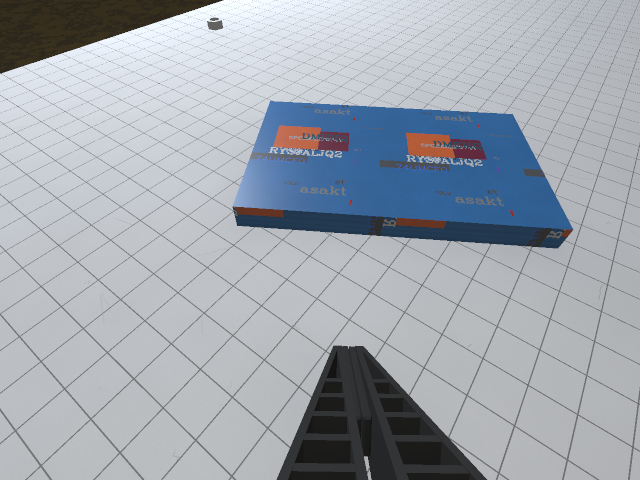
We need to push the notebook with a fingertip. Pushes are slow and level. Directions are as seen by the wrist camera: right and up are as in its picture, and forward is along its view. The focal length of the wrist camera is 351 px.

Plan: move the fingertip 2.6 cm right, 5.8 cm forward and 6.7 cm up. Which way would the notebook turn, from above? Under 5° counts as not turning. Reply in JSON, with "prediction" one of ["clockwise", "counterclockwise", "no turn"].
{"prediction": "no turn"}

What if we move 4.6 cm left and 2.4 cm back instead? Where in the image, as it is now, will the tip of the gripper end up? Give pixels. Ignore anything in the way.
[176, 392]
